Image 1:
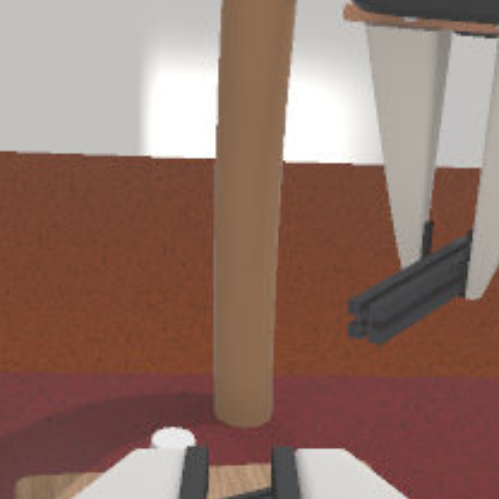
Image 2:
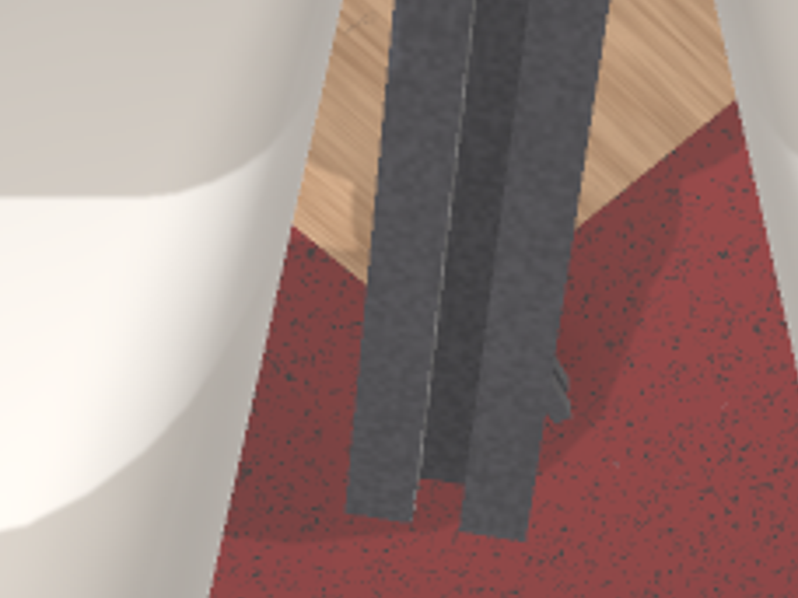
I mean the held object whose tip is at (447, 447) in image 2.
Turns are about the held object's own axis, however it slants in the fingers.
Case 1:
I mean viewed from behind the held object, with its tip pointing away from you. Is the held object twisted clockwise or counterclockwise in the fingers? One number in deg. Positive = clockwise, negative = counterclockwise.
+4.5
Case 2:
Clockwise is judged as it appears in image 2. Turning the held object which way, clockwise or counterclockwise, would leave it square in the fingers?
counterclockwise
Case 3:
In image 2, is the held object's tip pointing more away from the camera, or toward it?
away
